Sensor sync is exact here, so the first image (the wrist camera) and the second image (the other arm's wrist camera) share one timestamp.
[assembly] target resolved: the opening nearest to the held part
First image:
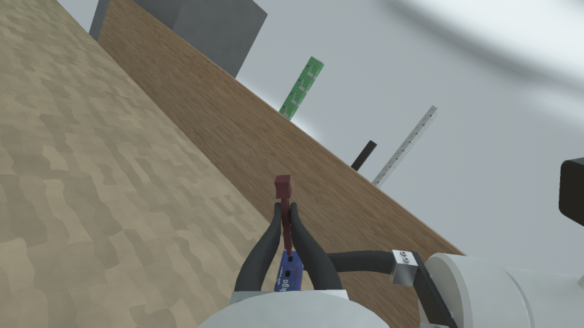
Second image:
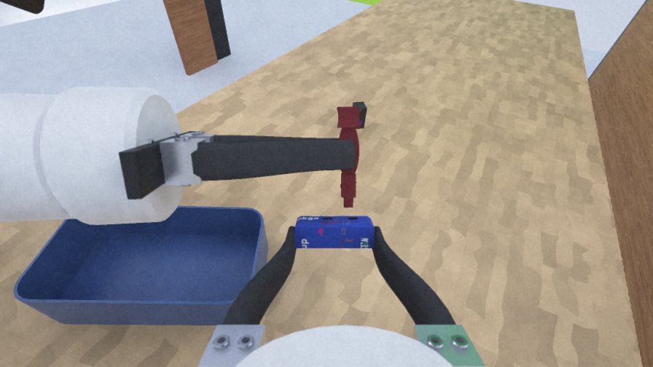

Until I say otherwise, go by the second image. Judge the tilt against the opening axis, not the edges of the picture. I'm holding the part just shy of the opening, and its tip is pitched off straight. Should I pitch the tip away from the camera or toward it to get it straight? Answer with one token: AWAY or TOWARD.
AWAY
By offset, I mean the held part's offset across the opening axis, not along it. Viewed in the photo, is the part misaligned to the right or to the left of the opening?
Left
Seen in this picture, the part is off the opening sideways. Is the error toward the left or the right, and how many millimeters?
Toward the left, 3.0 mm
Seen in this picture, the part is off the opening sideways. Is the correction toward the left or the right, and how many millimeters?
Toward the right, 3.0 mm
